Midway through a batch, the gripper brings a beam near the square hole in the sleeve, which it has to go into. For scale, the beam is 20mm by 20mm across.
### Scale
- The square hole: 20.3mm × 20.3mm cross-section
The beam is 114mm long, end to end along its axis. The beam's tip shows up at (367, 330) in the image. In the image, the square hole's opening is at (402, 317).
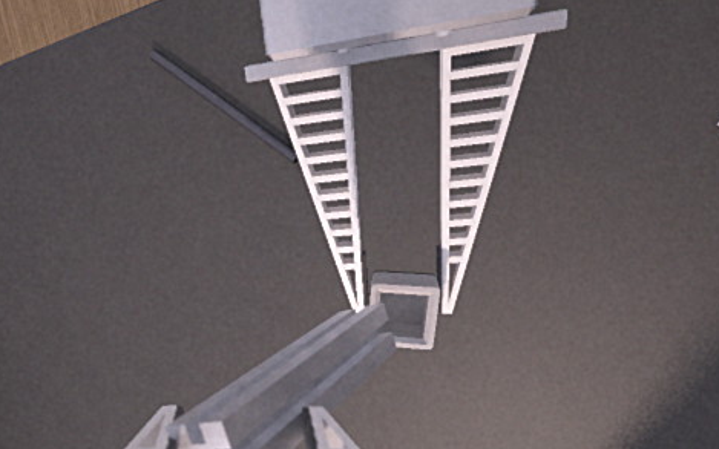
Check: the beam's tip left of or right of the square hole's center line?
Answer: left

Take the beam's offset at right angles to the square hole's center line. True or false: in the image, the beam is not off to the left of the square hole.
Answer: False

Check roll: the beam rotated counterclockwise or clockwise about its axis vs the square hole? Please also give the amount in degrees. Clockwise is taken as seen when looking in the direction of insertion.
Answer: counterclockwise, 22 deg

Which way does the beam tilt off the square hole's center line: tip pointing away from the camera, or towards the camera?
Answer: away

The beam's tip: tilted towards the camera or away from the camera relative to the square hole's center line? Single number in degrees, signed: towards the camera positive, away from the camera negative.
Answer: -2

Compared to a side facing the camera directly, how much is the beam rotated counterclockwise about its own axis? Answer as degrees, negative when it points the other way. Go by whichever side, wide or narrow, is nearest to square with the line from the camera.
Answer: -26

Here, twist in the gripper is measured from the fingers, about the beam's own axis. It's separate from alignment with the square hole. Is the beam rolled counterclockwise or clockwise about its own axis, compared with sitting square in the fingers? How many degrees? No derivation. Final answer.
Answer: counterclockwise, 22 deg

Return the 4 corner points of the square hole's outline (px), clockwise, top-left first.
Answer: (380, 293), (429, 296), (423, 340), (376, 336)

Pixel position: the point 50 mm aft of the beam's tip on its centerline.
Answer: (314, 372)

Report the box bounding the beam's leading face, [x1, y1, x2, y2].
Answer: [339, 302, 397, 355]

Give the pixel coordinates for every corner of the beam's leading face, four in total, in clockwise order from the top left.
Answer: (339, 311), (383, 302), (397, 348), (352, 355)

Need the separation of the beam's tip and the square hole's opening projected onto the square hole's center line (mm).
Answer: 19.9 mm

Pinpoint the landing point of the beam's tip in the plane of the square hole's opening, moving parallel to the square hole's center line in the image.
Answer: (369, 314)
